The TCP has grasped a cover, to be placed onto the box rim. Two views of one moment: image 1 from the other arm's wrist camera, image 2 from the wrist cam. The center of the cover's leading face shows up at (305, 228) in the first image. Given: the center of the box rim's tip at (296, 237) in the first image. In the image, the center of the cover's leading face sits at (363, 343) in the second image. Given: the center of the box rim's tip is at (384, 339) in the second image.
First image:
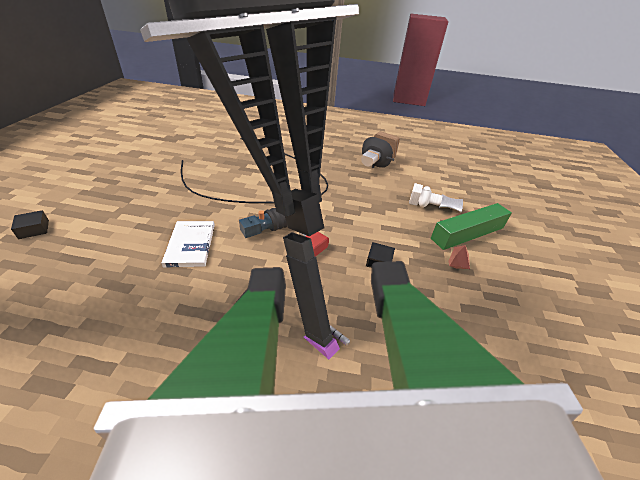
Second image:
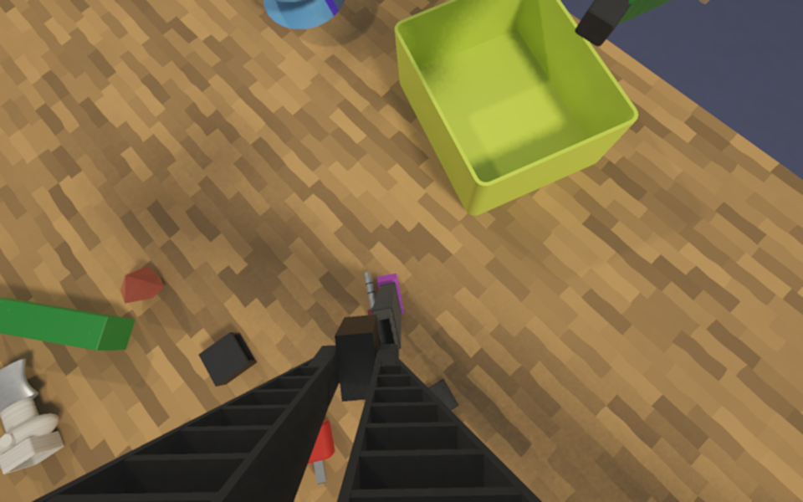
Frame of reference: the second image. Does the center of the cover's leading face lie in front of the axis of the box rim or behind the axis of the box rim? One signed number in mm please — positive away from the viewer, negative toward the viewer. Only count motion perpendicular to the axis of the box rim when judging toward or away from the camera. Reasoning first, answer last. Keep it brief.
The second image: leading end at (363, 343), box rim at (384, 339)
The first image: leading end at (305, 228), box rim at (296, 237)
Let g be the gap along the axis, d the offset away from the second image's camera, and s the offset to the right in the second image
s ≈ -9.8 mm
In the second image it looks 3.7 mm out along the axis: 0.29 g + 0.95 d + 0.08 s = 3.7
In the first image it looks 5.9 mm out along the axis: 0.89 g + 0.45 d - 0.1 s = 5.9
Solving: g = 3.7 mm, d = 3.6 mm
So: 3.6
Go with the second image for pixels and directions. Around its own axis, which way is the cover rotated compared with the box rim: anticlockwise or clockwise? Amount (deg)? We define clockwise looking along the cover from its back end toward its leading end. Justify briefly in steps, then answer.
Across its leading end, its midline runs from (347, 345) to (379, 342)
Matched to the box rim, that would run from (347, 347) to (379, 340)
So it's rolled about 6° clockwise
So: 6° clockwise
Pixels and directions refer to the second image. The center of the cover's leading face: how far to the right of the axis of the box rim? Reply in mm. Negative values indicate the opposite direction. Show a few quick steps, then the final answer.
Leading end at (363, 343), box rim at (384, 339)
Gap along the axis ≈ 3.7 mm
Pushed straight on, it lands at (364, 341)
Its miss has a component of 19.6 px to the left
Scale that way ≈ 2.0 px/mm
Offset = 19.6 / 2.0 = 9.8 mm
So: -9.8
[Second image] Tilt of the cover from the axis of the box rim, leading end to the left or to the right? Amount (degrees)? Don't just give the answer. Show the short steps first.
Leading end at (363, 343)
20 mm back along its center line: (359, 359)
If it were straight, that would be at (358, 357)
The difference has a component of 0.7 px to the right
At about 2.29 px/mm, that's 0.7 / 2.29 = 0.3 mm
Its back end leans asin(0.3 / 20) = 1° that way, so its leading end points to the left
So: 1° left
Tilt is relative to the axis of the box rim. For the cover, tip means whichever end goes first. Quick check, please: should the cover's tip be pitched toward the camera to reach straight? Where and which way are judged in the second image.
No
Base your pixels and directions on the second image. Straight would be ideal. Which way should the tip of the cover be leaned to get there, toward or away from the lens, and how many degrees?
Away from the lens, 2°
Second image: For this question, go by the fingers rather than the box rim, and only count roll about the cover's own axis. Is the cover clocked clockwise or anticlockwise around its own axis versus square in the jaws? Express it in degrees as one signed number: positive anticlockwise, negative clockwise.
4
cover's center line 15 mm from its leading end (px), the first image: (301, 211)
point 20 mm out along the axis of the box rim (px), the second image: (383, 352)
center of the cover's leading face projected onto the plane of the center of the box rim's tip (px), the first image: (306, 232)
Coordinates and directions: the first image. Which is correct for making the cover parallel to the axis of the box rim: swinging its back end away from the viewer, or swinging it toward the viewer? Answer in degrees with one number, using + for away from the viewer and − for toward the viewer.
-1
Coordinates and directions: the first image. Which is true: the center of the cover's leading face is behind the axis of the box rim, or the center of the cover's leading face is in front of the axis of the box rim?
behind
